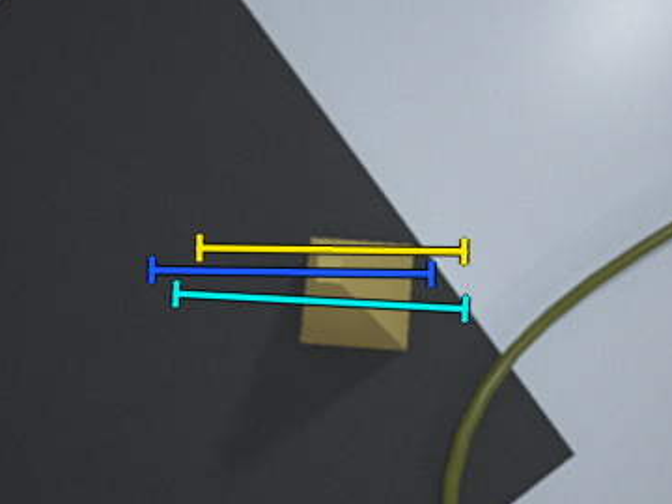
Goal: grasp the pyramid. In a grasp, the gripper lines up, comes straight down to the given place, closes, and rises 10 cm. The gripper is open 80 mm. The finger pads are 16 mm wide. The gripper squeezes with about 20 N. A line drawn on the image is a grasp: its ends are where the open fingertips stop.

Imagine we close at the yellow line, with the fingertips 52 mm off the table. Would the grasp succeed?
Yes
